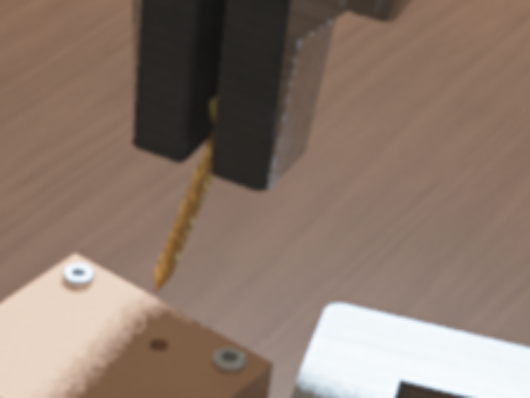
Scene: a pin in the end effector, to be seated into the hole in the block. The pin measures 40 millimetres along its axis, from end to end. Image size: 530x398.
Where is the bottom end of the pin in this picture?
(155, 291)
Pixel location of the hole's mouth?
(159, 344)
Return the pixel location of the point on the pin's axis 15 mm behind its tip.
(181, 228)
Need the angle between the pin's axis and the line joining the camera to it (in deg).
49
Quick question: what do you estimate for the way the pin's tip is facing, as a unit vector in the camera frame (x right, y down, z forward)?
[-0.26, 0.66, 0.71]
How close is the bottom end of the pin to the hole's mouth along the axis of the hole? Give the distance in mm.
12.0 mm
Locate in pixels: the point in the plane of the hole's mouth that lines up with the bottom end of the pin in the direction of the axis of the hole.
(151, 346)
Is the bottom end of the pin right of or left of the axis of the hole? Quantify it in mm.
1.3 mm left
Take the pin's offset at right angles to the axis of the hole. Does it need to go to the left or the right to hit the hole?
right
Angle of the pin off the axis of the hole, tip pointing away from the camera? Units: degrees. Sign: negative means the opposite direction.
+5
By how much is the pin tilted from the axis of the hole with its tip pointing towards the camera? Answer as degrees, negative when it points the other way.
-5
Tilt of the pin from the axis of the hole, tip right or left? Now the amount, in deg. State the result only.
13° left
